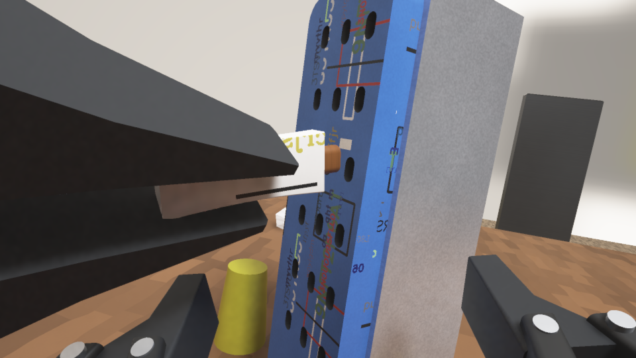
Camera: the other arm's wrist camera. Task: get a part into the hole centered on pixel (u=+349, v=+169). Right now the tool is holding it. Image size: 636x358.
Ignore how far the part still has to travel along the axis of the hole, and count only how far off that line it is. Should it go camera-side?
No.
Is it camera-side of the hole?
Yes.
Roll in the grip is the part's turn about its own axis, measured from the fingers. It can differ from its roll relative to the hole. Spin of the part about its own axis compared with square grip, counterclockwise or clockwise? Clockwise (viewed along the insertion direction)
Counterclockwise
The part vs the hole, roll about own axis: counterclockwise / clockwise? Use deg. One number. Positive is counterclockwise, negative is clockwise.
-1
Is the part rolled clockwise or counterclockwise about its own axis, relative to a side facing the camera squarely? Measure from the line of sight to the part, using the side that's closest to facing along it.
Clockwise
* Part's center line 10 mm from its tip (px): (303, 162)
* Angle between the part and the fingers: 12°
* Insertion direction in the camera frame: [0.84, 0.03, 0.55]
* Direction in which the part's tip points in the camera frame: [0.83, -0.13, 0.53]
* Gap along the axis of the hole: 15.7 mm
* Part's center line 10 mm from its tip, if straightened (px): (303, 155)
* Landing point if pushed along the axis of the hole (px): (380, 162)
